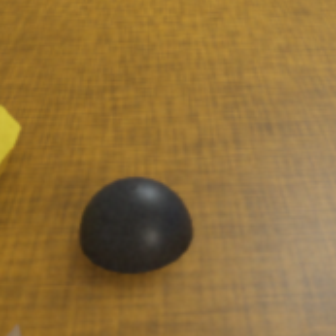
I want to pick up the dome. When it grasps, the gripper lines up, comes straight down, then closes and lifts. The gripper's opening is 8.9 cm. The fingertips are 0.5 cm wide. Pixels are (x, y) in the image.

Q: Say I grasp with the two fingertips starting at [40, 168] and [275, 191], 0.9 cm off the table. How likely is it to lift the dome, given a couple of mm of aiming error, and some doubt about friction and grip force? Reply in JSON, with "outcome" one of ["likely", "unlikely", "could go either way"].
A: {"outcome": "unlikely"}
